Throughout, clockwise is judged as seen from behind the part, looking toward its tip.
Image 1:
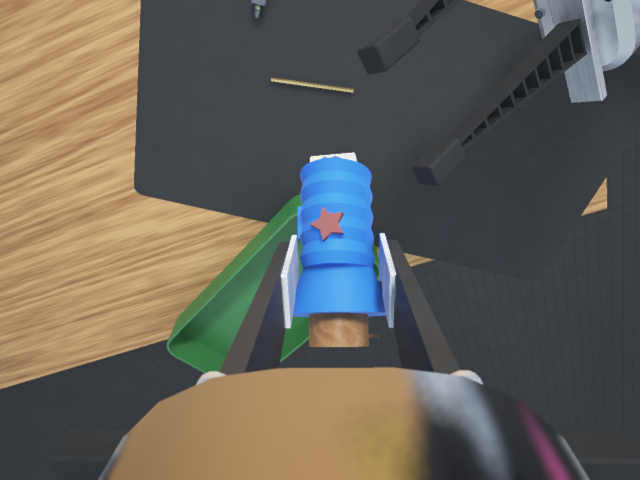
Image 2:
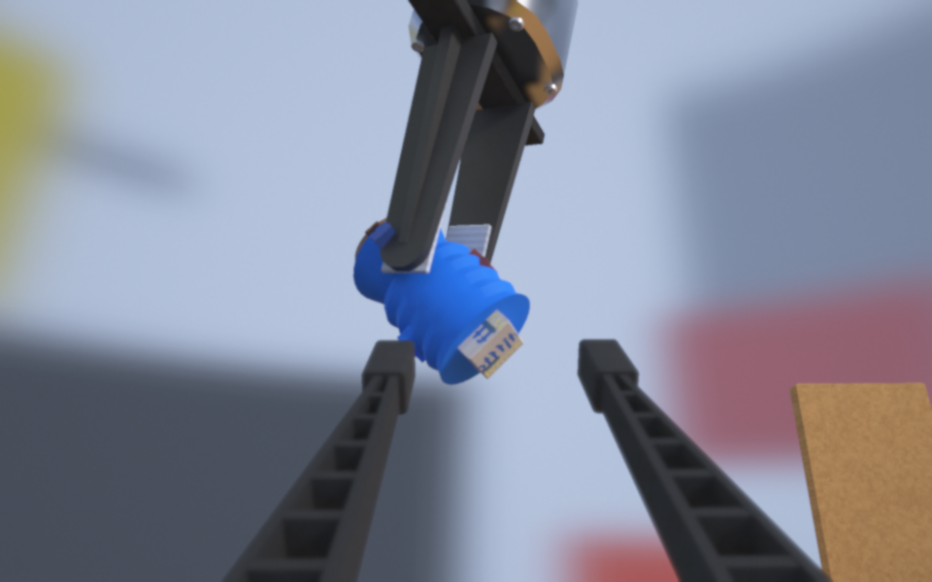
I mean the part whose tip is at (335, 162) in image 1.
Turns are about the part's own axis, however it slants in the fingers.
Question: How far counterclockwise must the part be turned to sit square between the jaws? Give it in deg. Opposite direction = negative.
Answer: -8.3
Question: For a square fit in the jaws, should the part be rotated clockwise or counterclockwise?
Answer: clockwise
